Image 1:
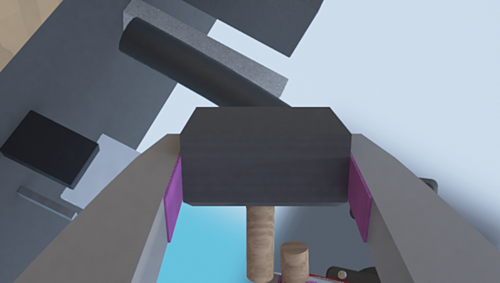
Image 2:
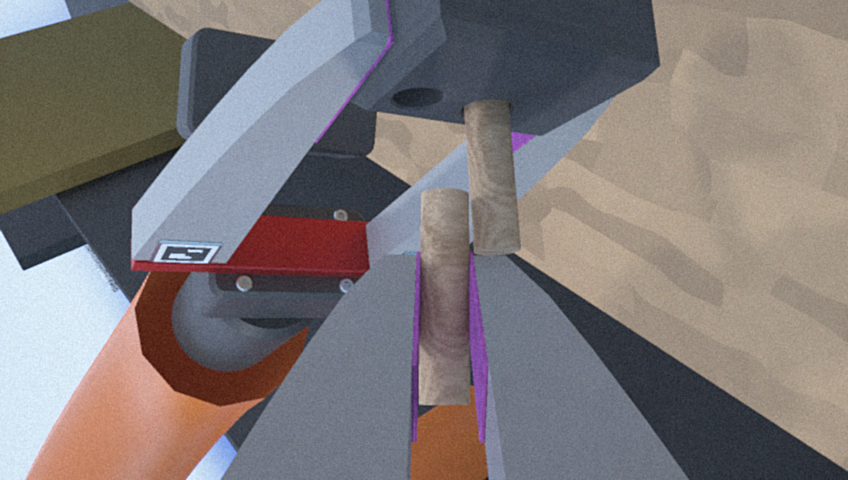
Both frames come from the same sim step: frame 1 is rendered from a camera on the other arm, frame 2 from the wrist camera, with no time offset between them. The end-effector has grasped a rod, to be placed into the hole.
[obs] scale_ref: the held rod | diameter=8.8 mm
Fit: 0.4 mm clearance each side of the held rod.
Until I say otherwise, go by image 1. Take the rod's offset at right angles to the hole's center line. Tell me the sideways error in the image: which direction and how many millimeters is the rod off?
Left, 4.4 mm

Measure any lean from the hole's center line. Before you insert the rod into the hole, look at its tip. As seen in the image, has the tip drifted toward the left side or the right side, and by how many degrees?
The left side, 3.5 degrees
